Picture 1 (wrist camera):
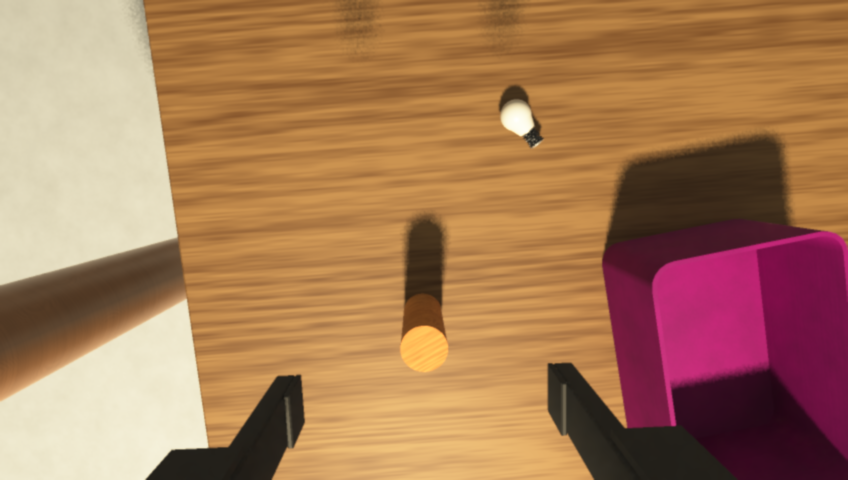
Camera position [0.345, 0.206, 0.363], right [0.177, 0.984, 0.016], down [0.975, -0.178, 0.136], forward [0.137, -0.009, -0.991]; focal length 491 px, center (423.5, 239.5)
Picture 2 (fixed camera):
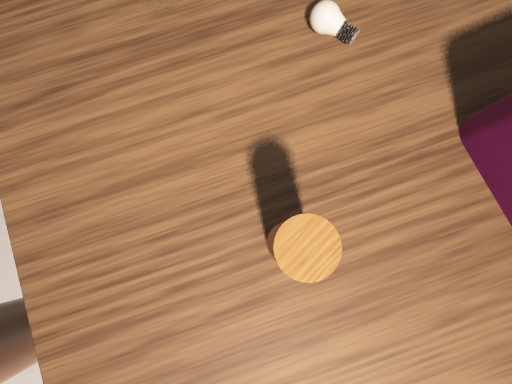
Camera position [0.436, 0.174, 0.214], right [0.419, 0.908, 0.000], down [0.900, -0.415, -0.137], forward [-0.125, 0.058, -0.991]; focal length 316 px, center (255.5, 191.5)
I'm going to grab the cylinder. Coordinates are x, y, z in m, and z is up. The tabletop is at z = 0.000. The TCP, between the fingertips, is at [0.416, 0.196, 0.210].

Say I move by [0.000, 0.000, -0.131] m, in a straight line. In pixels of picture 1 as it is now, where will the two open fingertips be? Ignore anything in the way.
[353, 297] and [488, 291]

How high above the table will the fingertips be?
0.079 m

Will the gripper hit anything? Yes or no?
No

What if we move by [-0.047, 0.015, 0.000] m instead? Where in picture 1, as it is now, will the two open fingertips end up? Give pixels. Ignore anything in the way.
[318, 251] and [572, 240]

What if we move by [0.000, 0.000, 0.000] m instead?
[303, 397] and [547, 386]
